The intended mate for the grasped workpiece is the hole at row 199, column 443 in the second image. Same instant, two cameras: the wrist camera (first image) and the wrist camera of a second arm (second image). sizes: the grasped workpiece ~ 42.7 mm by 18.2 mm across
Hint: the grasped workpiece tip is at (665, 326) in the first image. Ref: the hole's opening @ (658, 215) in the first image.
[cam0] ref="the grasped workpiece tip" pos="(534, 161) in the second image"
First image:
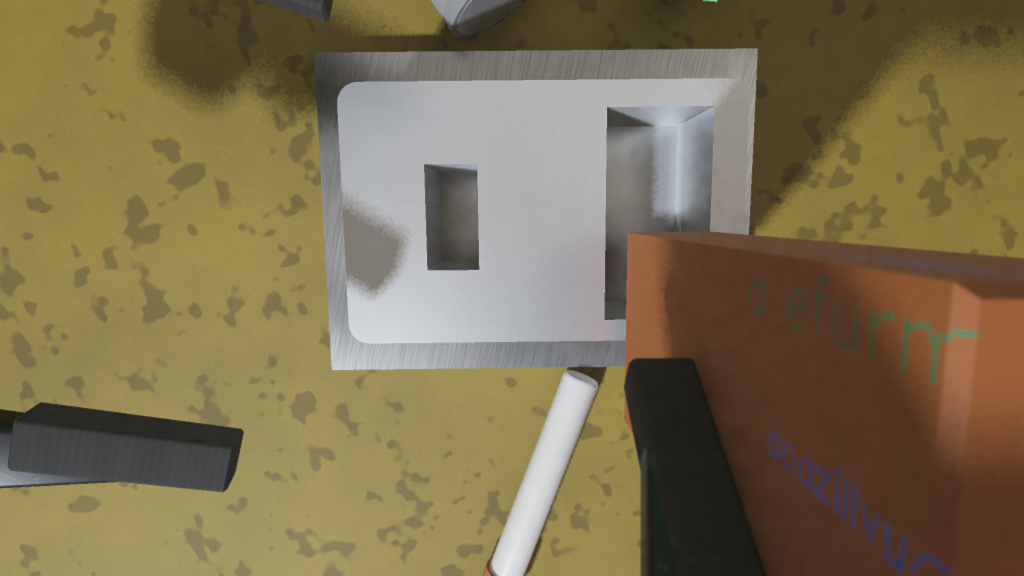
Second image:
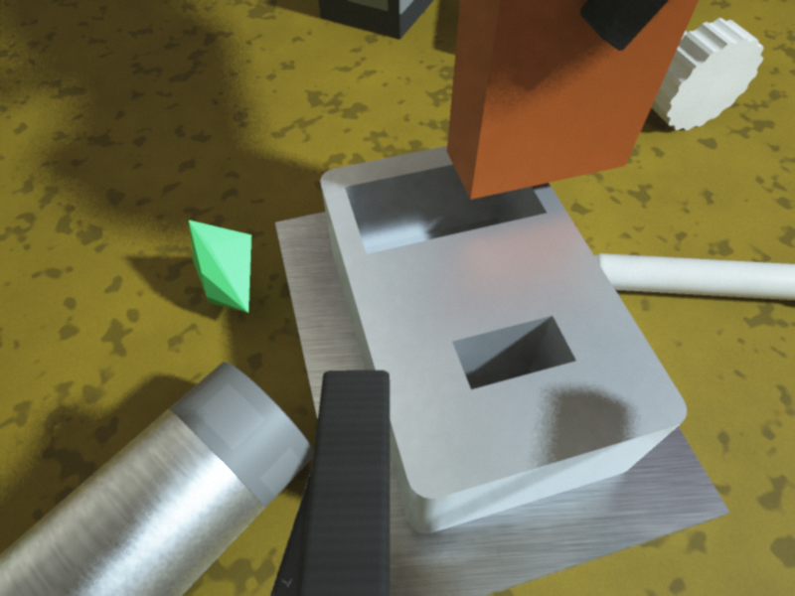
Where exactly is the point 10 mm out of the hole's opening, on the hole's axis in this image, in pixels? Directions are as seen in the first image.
(670, 215)
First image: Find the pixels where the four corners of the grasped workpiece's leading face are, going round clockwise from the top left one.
(630, 236), (704, 235), (698, 413), (627, 414)
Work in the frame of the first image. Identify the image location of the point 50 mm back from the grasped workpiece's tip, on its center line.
(773, 403)
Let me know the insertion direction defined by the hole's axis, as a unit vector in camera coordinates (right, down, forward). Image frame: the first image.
[-0.01, -0.13, 0.99]
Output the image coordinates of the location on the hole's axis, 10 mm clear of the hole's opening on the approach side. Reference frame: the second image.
(446, 171)
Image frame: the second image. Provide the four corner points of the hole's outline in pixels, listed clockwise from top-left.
(344, 186), (511, 152), (547, 212), (366, 254)
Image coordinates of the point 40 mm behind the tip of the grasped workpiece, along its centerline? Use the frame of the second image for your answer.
(573, 10)
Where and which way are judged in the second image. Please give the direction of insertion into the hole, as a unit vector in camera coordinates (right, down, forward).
[0.00, 0.56, 0.83]
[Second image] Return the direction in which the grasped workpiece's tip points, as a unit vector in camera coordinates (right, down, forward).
[0.00, 0.56, 0.83]
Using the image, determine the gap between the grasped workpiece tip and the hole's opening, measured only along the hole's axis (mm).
7 mm
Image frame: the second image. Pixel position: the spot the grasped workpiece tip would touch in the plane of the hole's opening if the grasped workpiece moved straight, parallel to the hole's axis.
(529, 179)
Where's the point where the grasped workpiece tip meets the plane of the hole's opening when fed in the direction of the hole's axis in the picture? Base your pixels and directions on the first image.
(657, 321)
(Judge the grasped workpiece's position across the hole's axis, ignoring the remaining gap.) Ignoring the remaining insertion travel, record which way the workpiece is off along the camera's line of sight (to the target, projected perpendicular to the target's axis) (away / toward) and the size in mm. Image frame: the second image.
Away, 12 mm
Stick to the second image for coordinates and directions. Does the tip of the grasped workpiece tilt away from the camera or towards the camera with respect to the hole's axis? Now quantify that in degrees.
0°
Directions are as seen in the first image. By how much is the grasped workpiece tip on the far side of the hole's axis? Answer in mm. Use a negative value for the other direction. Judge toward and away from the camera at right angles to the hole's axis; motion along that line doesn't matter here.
9
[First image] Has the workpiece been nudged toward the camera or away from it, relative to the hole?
Away from it
